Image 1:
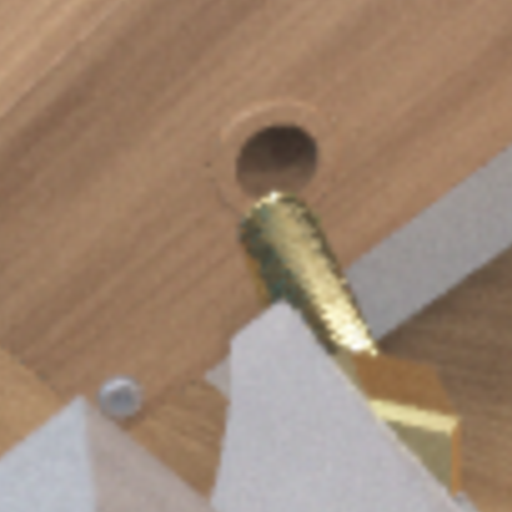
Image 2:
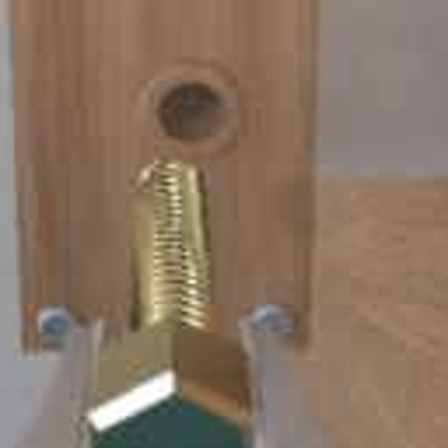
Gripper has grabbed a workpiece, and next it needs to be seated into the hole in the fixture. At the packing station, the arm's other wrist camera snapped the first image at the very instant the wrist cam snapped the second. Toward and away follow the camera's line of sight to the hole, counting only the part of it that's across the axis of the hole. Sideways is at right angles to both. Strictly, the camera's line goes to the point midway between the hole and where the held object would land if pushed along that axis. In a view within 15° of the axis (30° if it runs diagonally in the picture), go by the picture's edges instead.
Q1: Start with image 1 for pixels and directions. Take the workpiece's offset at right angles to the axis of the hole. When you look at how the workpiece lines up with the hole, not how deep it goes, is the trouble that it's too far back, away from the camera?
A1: No

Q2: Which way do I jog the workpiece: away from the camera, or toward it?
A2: away

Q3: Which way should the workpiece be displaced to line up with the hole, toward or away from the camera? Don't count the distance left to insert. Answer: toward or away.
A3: away

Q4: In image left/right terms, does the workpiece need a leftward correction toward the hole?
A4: No

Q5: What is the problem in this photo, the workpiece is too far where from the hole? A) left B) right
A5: A
